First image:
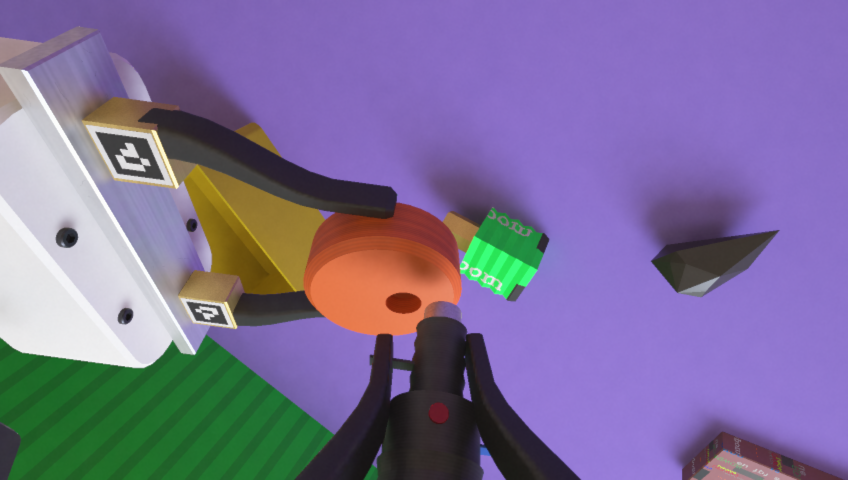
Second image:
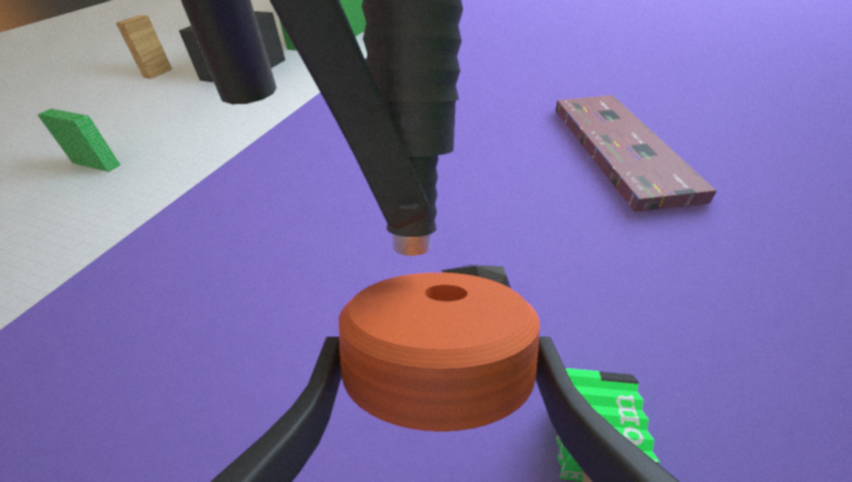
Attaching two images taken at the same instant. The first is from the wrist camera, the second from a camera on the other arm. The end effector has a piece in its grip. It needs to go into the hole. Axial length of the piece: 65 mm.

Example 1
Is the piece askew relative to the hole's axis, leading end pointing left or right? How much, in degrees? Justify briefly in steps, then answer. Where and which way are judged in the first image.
Leading end at (443, 311)
30 mm back along its center line: (433, 428)
If it were straight, that would be at (448, 429)
The difference has a component of 15.8 px left
At about 4.68 px/mm, that's 15.8 / 4.68 = 3.4 mm
Its tail end leans asin(3.4 / 30) = 7° that way, so its leading end points right
Answer: 7° right
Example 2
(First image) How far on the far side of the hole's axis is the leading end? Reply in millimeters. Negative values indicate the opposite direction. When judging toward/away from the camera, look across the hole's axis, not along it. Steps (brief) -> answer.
The first image: leading end at (443, 311), hole at (403, 303)
The second image: leading end at (411, 248), hole at (446, 292)
Let g be the gap along the axis, d the offset away from the first image's camera, and s the offset to the right in the first image
s ≈ 11.0 mm
In the first image it looks 1.8 mm out along the axis: 0.81 g + 0.58 d - 0.03 s = 1.8
In the second image it looks -9.3 mm across the axis (right is positive): 0.99 d - 0.15 s = -9.3
Solving: g = 8.2 mm, d = -7.7 mm
Answer: -7.7
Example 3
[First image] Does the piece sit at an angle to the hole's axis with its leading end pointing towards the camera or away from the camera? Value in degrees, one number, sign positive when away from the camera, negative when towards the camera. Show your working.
Leading end at (443, 311)
30 mm back along its center line: (433, 428)
If it were straight, that would be at (448, 429)
The difference has a component of 0.4 px away from the camera
At about 1.73 px/mm, that's 0.4 / 1.73 = 0.2 mm
Its tail end leans asin(0.2 / 30) = 0° that way
Answer: 0
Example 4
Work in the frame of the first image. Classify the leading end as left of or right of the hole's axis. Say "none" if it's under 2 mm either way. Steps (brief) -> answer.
Leading end at (443, 311), hole at (403, 303)
Gap along the axis ≈ 8.2 mm
Pushed straight in, it lands at (442, 286)
Its miss has a component of 38.7 px right
Scale that way ≈ 3.5 px/mm
Offset = 38.7 / 3.5 = 11.1 mm
Answer: right
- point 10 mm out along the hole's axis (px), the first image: (402, 333)
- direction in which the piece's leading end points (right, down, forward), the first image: [0.11, -0.72, 0.69]
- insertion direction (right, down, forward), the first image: [-0.01, -0.71, 0.70]
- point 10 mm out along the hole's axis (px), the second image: (446, 253)
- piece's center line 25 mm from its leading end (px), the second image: (411, 153)
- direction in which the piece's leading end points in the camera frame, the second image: [-0.02, 0.93, 0.38]
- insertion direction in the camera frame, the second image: [0.00, 0.96, 0.27]
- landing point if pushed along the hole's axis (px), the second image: (411, 277)
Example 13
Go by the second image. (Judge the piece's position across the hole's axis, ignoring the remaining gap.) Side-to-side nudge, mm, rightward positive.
8.8 mm
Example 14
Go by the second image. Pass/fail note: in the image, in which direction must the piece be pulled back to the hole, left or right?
Right
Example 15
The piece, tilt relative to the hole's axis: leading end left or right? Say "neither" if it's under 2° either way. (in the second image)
neither
